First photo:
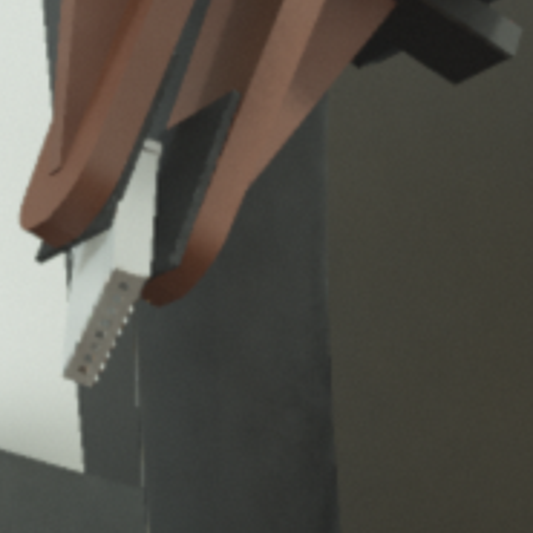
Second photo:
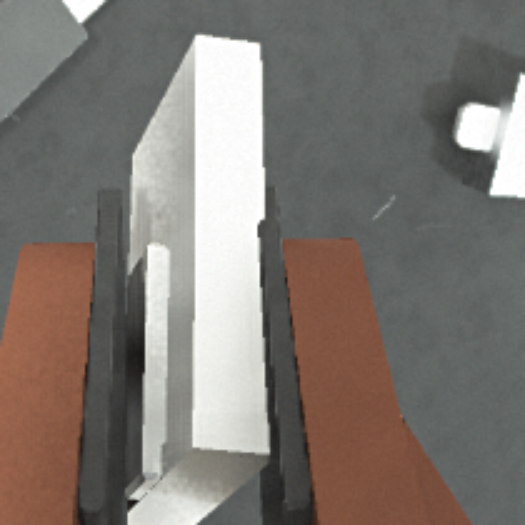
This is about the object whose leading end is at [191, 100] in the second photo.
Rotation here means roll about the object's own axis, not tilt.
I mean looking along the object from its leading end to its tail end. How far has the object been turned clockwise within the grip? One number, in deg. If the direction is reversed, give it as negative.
-15
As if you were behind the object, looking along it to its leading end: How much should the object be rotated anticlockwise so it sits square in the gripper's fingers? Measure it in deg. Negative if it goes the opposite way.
15
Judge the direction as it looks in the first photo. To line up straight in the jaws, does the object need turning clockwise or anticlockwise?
Clockwise
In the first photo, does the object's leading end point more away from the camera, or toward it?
Toward
